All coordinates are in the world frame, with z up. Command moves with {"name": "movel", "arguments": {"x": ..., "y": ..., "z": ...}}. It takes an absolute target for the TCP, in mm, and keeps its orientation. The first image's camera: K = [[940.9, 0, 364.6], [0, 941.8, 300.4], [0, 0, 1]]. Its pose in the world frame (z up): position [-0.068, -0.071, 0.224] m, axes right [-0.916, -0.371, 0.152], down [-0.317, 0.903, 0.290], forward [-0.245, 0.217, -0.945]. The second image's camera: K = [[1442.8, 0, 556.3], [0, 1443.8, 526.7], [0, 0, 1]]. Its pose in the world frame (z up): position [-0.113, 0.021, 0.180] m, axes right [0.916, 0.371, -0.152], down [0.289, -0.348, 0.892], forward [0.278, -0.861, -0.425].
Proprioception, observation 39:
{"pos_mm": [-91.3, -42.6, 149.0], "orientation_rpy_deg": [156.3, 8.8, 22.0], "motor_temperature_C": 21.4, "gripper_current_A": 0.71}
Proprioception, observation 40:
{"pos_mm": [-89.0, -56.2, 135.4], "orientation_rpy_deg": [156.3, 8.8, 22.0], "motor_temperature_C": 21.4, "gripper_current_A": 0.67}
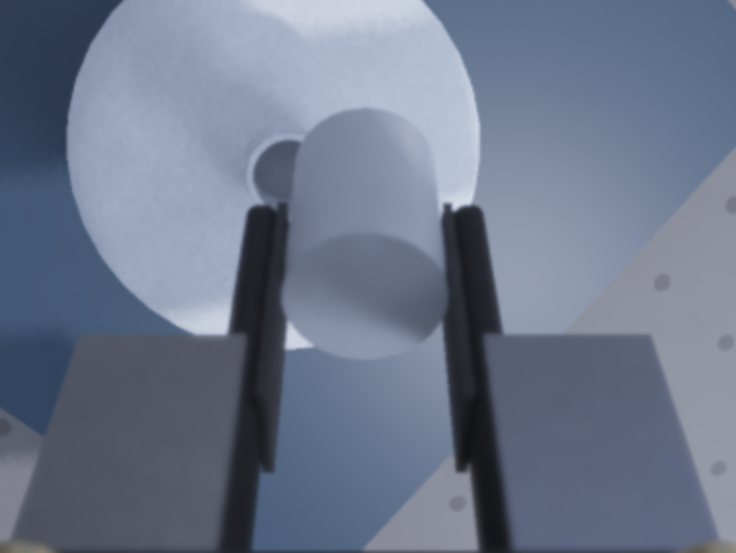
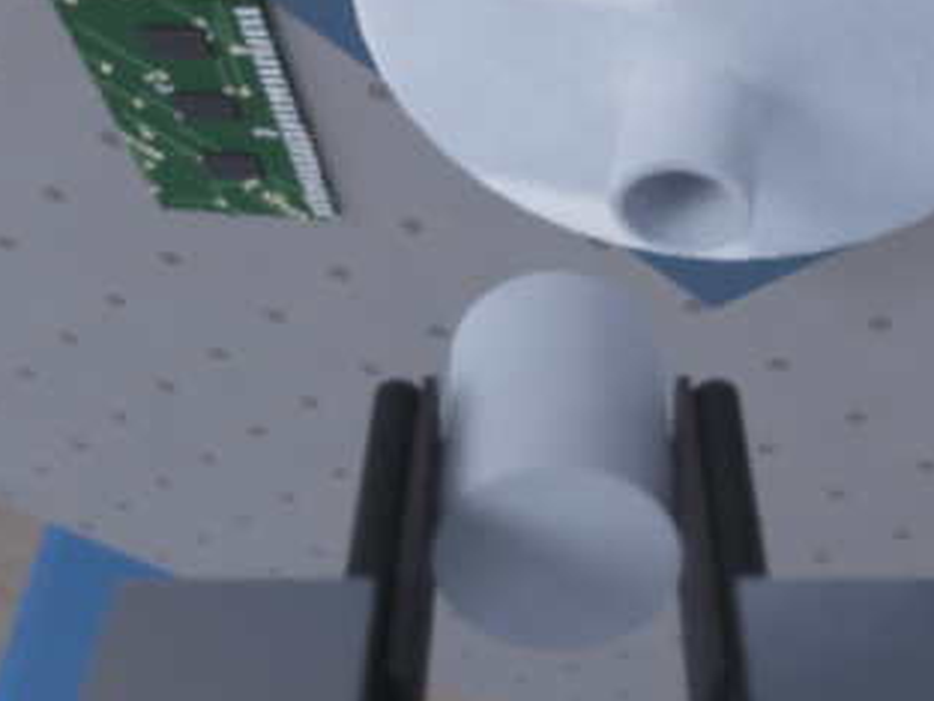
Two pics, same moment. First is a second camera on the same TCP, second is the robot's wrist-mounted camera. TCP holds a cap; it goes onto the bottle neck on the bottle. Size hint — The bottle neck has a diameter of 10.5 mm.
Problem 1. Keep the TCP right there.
{"name": "movel", "arguments": {"x": -89.0, "y": -56.2, "z": 135.4}}
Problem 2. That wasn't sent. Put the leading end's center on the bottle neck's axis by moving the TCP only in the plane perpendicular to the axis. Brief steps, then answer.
Now at [-89.0, -56.2, 135.4]
Move by [5.5, 5.2, 0.0]
x: -89.0 + 5.5 = -83.5
y: -56.2 + 5.2 = -51.0
z: 135.4 + 0.0 = 135.4
So: {"name": "movel", "arguments": {"x": -83.5, "y": -51.0, "z": 135.4}}
